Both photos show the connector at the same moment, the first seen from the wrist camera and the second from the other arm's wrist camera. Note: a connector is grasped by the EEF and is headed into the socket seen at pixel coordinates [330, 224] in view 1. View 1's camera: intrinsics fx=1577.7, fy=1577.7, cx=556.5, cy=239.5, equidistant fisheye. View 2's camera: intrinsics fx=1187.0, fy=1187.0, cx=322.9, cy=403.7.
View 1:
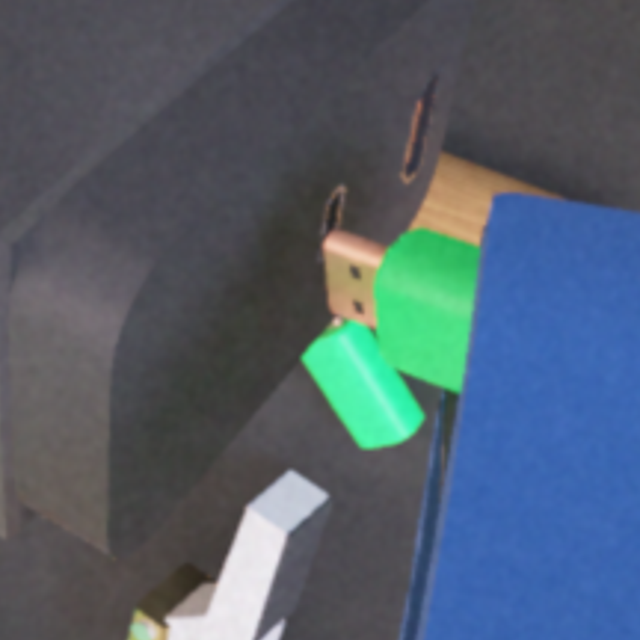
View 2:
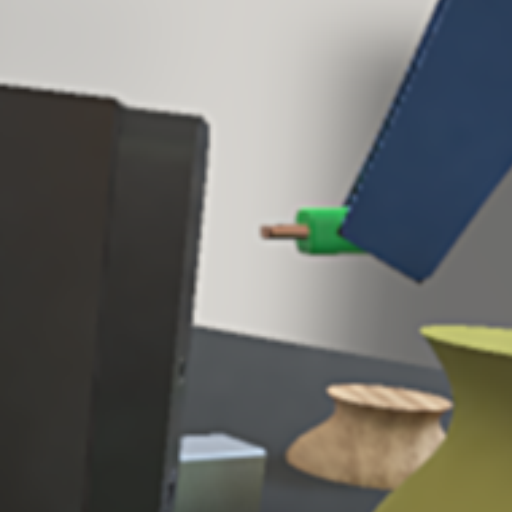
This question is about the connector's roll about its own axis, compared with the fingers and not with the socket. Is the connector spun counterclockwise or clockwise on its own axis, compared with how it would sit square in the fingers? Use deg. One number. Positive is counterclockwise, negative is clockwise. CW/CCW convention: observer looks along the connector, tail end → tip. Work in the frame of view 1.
+1
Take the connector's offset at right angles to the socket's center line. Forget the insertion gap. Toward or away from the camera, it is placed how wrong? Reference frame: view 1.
Too much toward the camera
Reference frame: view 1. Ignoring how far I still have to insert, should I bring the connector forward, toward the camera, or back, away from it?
I should bring it back.
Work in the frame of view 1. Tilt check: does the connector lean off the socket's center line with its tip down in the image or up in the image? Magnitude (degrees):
down, 5 degrees
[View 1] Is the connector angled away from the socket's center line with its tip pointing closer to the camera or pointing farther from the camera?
farther
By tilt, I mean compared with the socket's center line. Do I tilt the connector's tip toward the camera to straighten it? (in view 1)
Yes.
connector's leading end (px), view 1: [333, 270]
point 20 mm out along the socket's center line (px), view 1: [501, 305]
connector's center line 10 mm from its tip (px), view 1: [432, 306]
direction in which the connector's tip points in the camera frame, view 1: [-0.87, -0.28, 0.40]
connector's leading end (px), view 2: [264, 232]
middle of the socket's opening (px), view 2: [181, 370]
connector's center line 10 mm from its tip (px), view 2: [319, 231]
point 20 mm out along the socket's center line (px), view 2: [303, 383]
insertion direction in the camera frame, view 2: [-0.99, -0.10, -0.06]
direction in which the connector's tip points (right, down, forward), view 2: [-0.96, 0.05, -0.28]
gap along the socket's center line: 11.0 mm
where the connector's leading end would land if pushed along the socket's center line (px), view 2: [201, 225]
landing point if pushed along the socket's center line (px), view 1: [224, 217]
